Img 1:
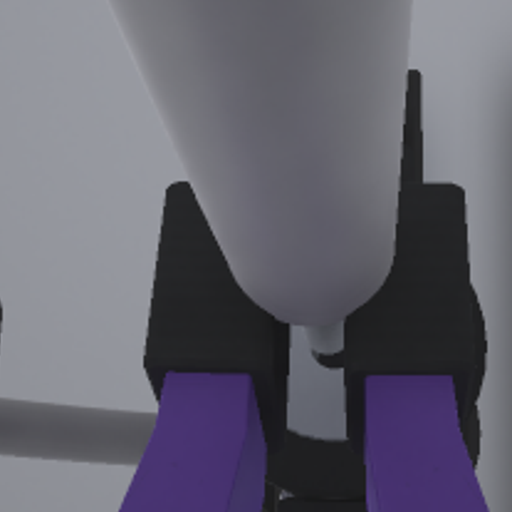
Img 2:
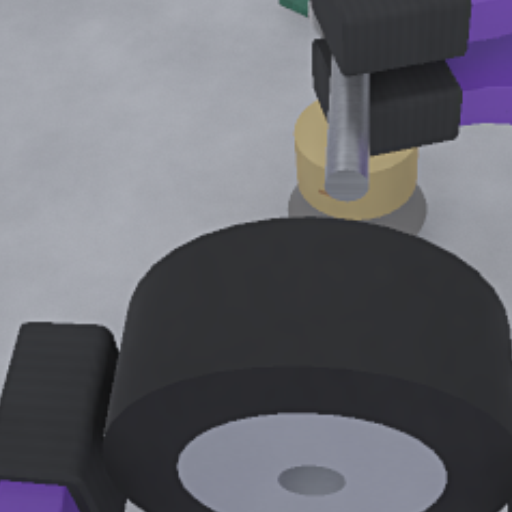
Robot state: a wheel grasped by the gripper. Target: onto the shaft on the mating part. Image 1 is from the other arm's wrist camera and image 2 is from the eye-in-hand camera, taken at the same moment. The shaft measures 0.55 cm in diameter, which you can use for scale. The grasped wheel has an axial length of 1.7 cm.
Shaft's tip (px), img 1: x=327, y=330
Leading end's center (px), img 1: x=334, y=344
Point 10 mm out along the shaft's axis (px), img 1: x=330, y=346
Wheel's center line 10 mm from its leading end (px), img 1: x=337, y=357
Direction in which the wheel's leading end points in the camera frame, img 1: [-0.01, -0.46, -0.89]
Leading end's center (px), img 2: x=317, y=340
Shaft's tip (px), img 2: x=346, y=186
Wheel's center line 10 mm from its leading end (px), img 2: x=314, y=421
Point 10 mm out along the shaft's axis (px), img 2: x=344, y=248
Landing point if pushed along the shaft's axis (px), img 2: x=326, y=185
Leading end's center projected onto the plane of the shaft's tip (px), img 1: x=328, y=308
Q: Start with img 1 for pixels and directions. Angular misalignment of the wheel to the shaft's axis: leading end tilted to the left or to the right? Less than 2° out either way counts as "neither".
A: neither
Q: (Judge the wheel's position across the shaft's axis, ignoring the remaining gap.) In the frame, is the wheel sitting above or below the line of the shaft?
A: Above
